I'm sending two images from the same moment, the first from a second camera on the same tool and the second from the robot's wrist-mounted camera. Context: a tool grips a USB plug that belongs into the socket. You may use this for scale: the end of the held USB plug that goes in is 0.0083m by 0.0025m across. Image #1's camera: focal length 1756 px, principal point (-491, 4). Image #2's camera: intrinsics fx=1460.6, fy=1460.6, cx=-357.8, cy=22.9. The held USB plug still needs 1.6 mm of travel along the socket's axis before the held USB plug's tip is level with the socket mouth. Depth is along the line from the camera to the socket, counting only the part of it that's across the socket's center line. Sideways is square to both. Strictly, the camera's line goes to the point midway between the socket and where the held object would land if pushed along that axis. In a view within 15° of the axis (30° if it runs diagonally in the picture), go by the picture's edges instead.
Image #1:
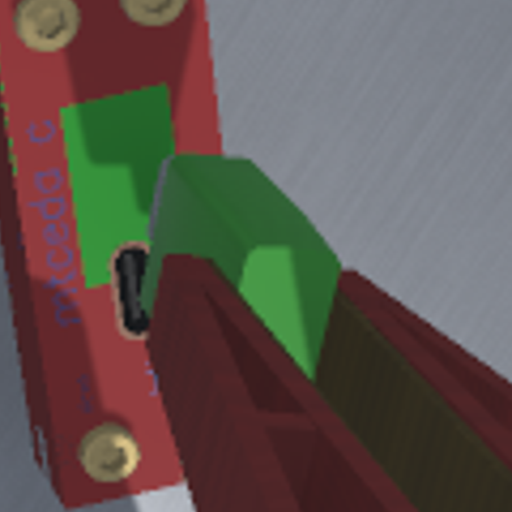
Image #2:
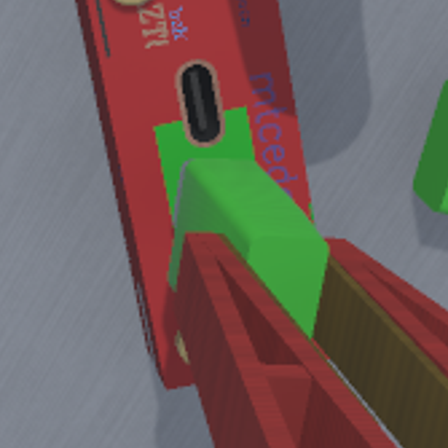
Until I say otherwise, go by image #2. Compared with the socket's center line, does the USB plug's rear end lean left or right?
right

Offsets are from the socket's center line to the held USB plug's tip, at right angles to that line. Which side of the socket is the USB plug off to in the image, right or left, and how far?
Left, 0.6 mm

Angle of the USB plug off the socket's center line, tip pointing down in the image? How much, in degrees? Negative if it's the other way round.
0

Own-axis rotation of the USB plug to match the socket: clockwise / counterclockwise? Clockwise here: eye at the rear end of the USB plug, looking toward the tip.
counterclockwise

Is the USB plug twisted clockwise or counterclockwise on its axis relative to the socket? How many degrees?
clockwise, 18°

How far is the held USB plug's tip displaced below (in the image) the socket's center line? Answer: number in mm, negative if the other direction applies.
9.6

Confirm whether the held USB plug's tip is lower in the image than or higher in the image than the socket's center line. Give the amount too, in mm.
lower, 9.6 mm
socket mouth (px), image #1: (136, 290)
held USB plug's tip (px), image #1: (166, 198)
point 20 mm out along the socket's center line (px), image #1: (233, 406)
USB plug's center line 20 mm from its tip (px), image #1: (255, 306)
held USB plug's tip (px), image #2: (187, 194)
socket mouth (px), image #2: (200, 103)
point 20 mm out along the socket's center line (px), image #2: (261, 183)
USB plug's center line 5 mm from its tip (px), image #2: (204, 214)
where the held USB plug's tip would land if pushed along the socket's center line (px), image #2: (183, 187)
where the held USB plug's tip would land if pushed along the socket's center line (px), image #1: (159, 191)

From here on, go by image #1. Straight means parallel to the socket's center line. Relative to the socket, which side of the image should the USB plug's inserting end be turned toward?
Left

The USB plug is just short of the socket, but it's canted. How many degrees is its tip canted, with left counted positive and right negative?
-3°
